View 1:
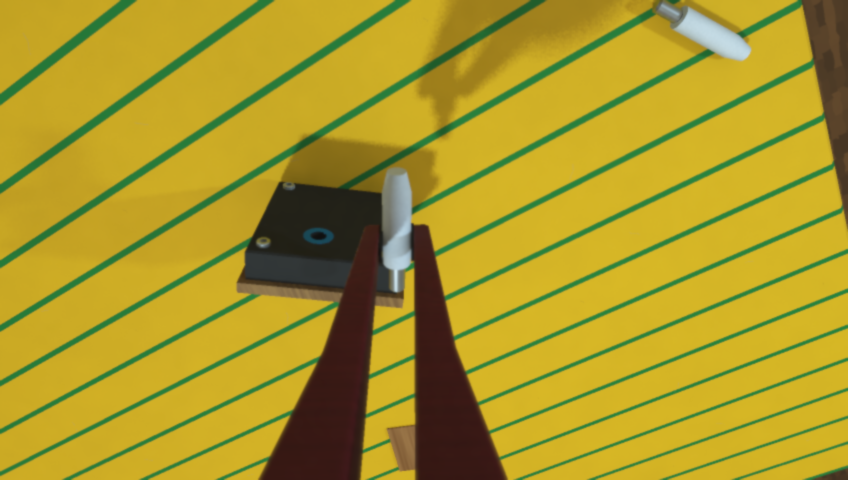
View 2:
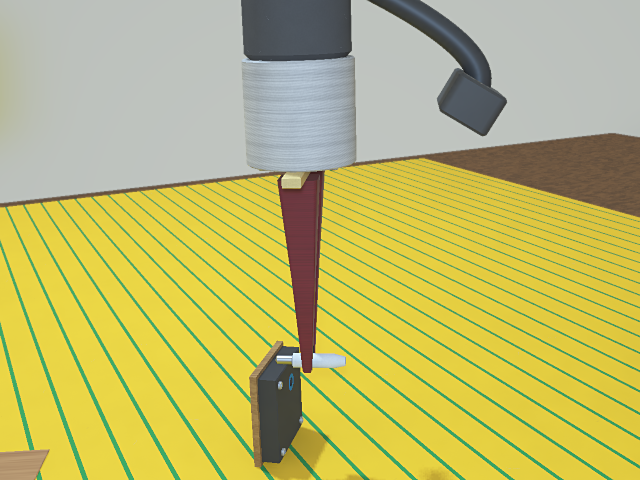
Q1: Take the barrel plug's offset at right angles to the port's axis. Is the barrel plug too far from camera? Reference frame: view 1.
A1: No

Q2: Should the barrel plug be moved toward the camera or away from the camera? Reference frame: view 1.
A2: away from the camera

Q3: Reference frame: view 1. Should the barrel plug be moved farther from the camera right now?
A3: Yes

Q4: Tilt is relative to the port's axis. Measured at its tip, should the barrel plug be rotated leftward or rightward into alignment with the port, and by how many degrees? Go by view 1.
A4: Leftward, 6°

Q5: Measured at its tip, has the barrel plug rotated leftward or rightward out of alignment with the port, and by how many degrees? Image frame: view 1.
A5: Rightward, 6°

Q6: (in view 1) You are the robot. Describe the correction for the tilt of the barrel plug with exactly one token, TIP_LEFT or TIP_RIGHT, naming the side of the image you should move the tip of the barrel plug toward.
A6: TIP_LEFT

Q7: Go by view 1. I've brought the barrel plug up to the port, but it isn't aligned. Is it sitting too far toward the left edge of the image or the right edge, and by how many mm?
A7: The right edge, 29.7 mm
